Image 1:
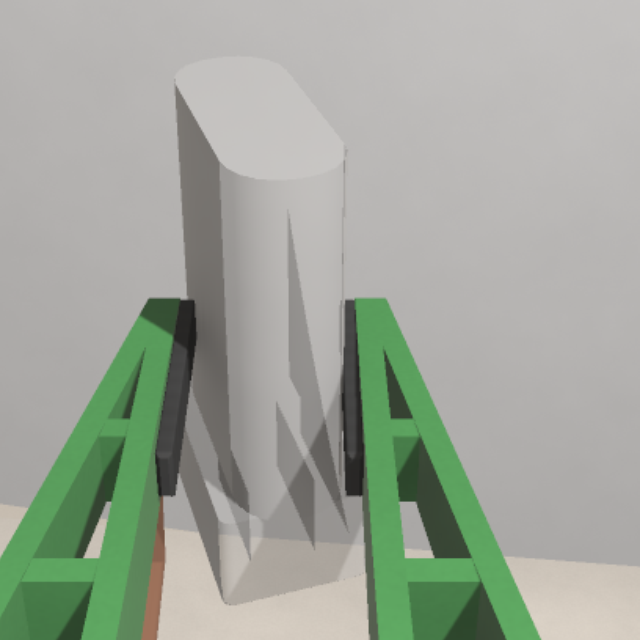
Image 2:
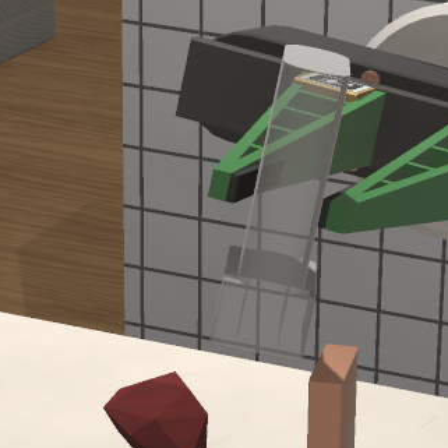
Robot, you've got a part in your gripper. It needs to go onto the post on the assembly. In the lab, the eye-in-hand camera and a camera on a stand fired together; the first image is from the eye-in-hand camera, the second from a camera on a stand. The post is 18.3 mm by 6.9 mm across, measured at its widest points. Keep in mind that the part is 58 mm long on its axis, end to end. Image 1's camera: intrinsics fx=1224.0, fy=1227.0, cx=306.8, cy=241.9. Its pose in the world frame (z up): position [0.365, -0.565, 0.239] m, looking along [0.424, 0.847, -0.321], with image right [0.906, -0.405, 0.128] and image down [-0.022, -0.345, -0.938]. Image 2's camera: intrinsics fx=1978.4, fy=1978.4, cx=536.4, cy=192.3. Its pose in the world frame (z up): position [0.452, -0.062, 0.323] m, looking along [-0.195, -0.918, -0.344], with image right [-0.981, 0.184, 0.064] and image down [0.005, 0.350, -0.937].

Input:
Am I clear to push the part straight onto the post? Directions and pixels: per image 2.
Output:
No. Tilt the part's top 10.6° left and 8.4° closer to the camera, pivoting on its bottom. Turn it 10.5° clockwise, as seen from its top. Move the part 15.6 mm right and 5.9 mm closer to the camera. Then guide it straight on.
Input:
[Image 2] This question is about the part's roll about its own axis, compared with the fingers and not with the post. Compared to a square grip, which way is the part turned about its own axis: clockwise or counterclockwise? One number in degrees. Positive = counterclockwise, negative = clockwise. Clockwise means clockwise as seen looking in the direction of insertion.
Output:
+17.6
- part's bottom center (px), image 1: (264, 511)
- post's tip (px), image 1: (138, 521)
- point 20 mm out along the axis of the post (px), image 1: (151, 387)
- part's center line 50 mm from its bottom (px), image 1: (256, 178)
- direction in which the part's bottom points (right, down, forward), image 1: [0.00, 0.86, 0.50]
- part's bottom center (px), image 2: (258, 333)
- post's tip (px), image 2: (333, 363)
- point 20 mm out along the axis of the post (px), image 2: (336, 273)
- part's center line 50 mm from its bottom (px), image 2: (308, 98)
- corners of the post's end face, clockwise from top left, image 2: (326, 343), (358, 347), (342, 384), (308, 381)
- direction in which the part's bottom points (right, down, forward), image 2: [-0.23, 0.96, 0.18]
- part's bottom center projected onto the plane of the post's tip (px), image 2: (257, 350)
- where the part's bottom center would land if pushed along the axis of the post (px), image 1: (261, 537)
